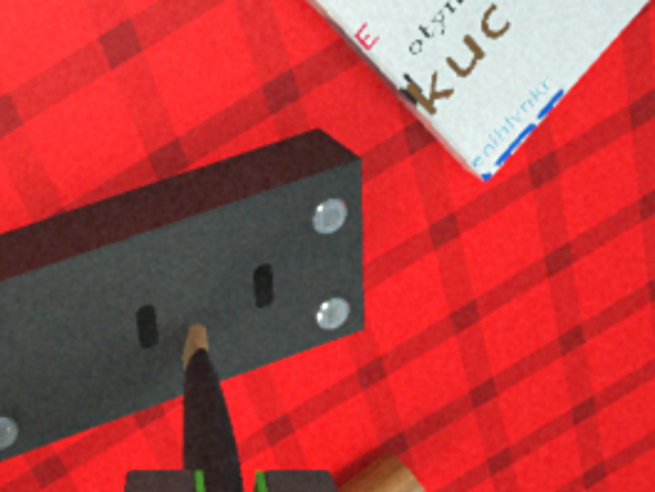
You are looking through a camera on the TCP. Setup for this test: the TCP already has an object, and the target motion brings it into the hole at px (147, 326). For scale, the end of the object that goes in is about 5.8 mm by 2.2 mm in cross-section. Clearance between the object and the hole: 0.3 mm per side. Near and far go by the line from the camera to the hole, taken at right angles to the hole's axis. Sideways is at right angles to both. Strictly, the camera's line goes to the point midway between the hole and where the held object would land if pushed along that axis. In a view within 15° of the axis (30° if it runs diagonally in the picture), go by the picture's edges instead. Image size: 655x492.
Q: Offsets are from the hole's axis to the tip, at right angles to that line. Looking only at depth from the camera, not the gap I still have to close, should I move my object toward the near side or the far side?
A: Toward the near side.
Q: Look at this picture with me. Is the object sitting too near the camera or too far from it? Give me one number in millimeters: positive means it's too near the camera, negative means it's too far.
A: -5.9 mm
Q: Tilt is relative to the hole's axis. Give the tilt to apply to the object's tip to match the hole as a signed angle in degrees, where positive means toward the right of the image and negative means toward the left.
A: -18°
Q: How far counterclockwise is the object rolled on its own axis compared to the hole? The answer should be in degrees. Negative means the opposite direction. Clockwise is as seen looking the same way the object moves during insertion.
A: -17
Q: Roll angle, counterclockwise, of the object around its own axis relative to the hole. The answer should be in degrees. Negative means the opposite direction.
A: -17
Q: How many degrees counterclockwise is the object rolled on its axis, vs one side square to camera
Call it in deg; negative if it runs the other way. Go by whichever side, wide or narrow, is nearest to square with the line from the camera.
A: -17
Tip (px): (193, 342)
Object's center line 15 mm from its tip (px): (202, 409)
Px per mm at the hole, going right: 7.9
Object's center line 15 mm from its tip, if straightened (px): (244, 400)
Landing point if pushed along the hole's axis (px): (189, 337)
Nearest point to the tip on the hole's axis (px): (151, 331)
